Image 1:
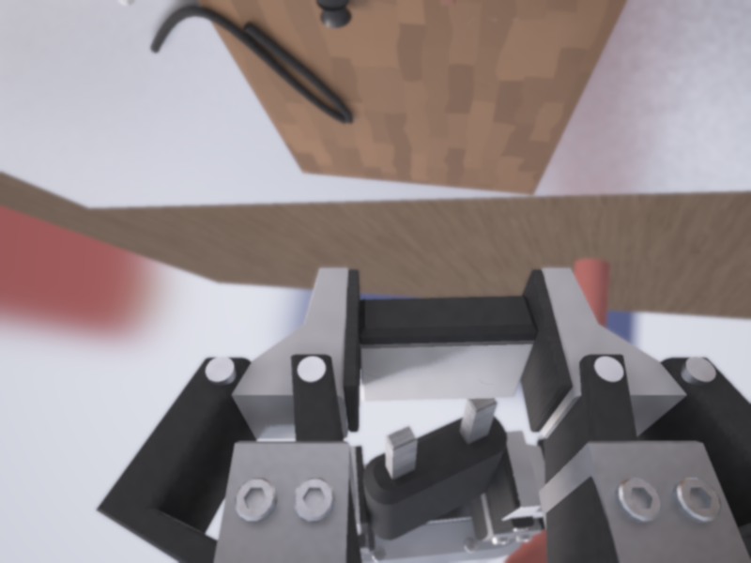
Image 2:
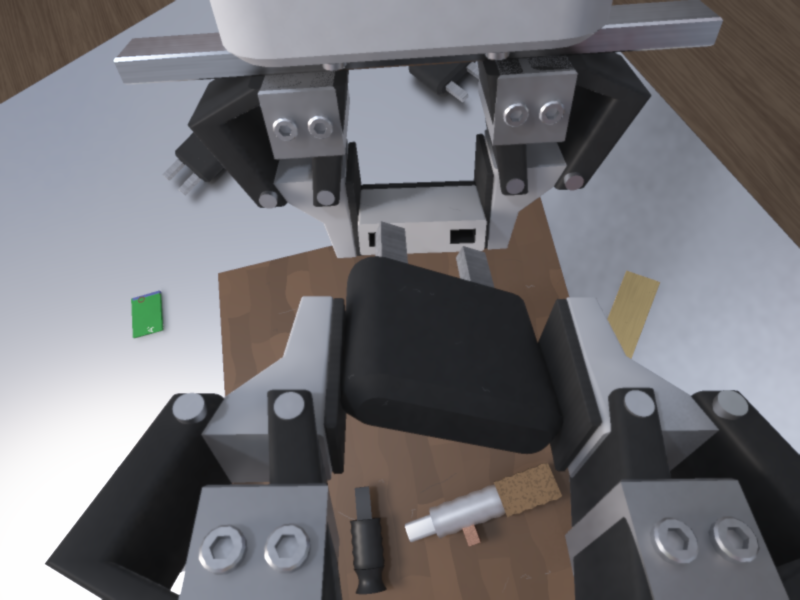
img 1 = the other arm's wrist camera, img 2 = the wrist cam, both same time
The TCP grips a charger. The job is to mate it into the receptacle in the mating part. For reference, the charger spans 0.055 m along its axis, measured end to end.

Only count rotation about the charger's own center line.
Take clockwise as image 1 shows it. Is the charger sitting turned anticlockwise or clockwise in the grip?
Anticlockwise

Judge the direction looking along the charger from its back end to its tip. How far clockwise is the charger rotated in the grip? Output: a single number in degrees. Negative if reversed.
19

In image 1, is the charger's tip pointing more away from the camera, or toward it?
Toward

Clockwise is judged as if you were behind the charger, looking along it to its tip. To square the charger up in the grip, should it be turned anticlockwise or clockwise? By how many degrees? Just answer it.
19 degrees anticlockwise

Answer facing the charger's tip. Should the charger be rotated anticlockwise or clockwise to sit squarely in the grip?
Clockwise
